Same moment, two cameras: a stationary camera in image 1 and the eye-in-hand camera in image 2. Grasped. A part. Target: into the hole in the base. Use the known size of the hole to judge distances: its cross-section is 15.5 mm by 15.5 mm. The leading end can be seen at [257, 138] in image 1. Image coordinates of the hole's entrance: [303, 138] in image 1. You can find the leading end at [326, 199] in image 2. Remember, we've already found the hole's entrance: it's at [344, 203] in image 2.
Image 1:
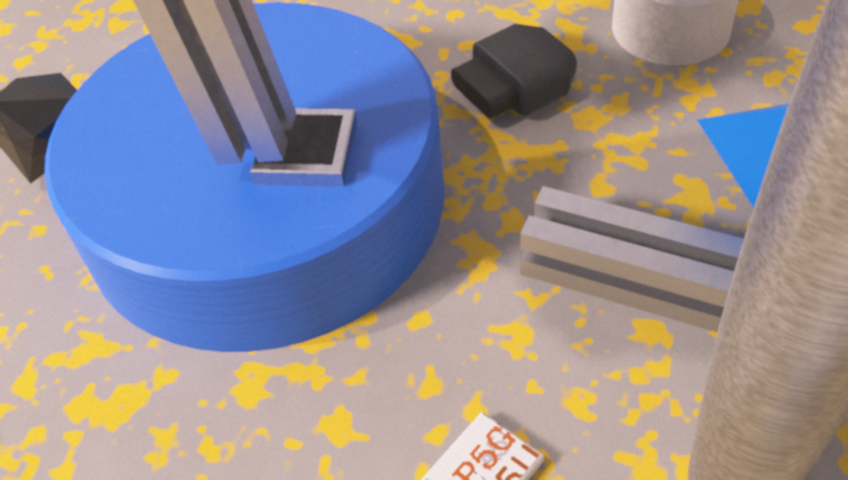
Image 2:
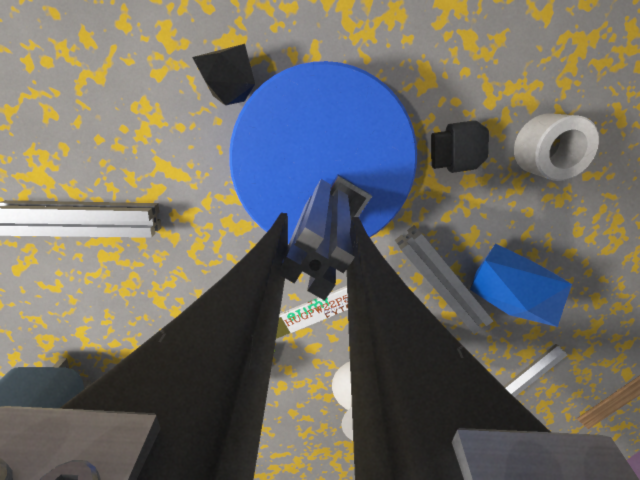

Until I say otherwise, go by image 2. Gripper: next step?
Swing the part's tail end 4° right and 6° away from the camera, pivoting on its leading end. Move the part 8.1 mm right and 5.4 mm away from the camera. Then guide it straight in.
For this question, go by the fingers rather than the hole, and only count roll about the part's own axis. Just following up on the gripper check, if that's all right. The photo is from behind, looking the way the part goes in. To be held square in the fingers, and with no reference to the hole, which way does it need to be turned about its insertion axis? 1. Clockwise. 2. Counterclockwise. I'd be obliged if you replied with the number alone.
2
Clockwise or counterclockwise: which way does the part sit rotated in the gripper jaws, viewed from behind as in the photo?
Clockwise
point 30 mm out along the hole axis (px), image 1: [277, 28]
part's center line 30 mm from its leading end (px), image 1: [206, 26]
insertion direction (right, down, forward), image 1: [0.07, 0.63, 0.77]
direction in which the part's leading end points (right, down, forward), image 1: [0.20, 0.64, 0.74]
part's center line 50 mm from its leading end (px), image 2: [321, 229]
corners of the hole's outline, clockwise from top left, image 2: [340, 182], [366, 198], [349, 223], [323, 208]
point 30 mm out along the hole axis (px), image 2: [353, 224]
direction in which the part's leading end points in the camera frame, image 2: [0.04, -0.30, 0.95]
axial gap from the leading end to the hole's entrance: 2.4 mm
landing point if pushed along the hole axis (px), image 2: [326, 198]
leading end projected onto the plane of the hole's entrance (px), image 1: [259, 146]
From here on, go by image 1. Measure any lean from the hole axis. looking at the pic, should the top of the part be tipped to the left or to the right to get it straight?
right
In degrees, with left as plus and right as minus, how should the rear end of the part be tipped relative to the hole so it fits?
-6°
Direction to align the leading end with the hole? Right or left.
right
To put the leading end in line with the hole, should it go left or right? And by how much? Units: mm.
right, 9.7 mm
